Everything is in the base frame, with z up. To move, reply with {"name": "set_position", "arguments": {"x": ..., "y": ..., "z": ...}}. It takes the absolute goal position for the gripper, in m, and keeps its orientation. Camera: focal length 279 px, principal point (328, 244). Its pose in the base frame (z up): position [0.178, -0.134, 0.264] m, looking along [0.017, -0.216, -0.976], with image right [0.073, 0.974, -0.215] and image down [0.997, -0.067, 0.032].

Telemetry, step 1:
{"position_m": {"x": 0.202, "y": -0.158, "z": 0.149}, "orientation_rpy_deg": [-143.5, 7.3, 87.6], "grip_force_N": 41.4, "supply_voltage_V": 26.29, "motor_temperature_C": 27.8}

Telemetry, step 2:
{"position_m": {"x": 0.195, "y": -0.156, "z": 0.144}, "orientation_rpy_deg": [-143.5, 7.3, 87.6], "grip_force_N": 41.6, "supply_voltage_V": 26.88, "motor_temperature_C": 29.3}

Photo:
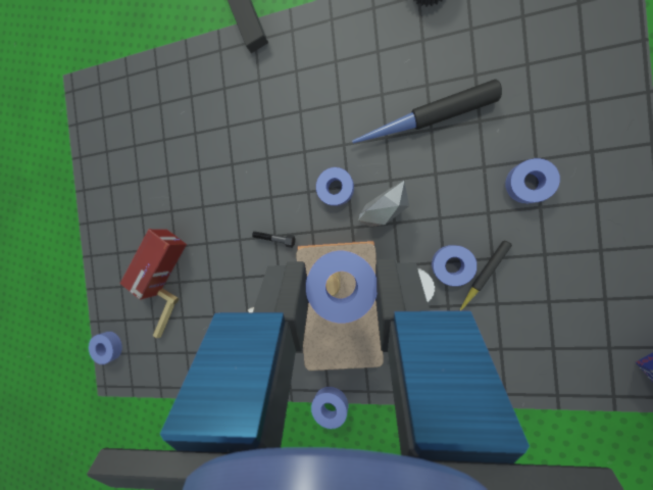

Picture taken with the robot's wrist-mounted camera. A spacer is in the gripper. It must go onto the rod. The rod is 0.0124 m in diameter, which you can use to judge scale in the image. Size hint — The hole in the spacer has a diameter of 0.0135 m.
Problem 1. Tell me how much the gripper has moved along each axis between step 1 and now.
{"x": -0.007, "y": 0.002, "z": -0.005}

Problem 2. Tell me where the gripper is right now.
{"x": 0.195, "y": -0.156, "z": 0.144}

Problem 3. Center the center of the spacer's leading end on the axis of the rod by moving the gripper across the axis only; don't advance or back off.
{"name": "set_position", "arguments": {"x": 0.200, "y": -0.163, "z": 0.145}}
